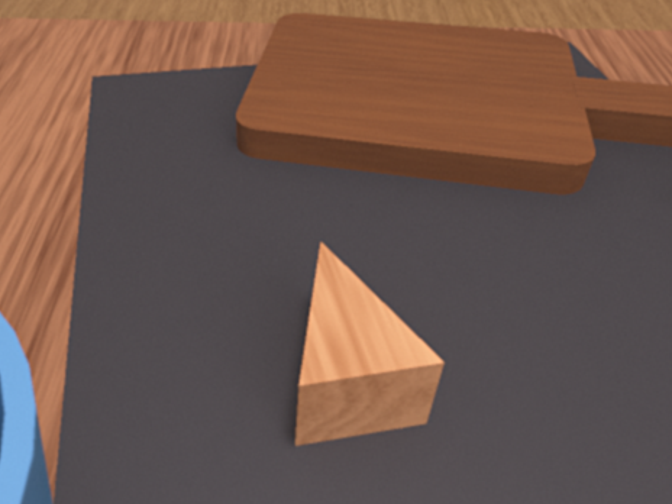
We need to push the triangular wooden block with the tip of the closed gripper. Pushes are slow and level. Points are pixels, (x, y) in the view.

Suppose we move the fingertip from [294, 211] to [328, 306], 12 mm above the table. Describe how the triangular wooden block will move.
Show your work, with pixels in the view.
In the view, it goes mostly down.
The center of mass is at [348, 356].
The push's line passes through the center of mass.
Pushing down, through the center of mass, slides it with almost no turn.
Answer: It slides along with almost no turn.
